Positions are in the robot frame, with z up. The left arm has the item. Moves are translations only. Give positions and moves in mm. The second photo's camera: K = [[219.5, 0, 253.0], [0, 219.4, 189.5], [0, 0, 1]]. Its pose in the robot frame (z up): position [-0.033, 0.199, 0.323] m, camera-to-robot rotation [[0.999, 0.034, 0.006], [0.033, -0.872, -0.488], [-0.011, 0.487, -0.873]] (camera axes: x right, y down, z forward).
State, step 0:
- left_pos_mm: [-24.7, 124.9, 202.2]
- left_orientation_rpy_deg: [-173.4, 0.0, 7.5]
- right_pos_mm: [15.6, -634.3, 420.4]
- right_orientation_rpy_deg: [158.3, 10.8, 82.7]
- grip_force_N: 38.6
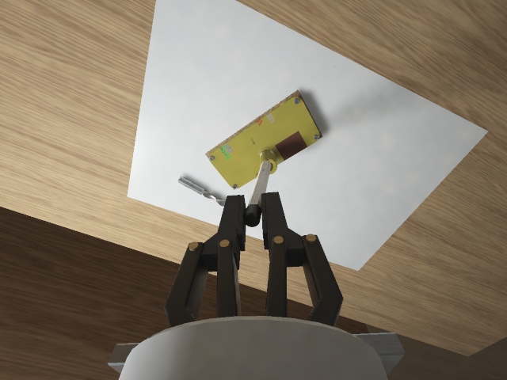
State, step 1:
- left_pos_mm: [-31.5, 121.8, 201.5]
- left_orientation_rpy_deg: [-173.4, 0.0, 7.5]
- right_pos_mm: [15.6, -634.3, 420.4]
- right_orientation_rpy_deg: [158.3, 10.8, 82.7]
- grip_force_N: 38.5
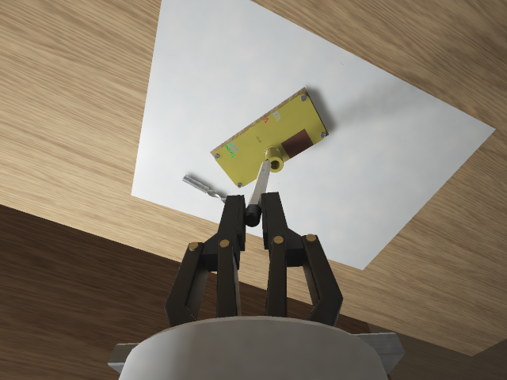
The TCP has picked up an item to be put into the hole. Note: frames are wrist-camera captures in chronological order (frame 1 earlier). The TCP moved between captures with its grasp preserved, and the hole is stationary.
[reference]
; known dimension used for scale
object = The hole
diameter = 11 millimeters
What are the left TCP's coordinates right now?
[-31.5, 121.8, 201.5]
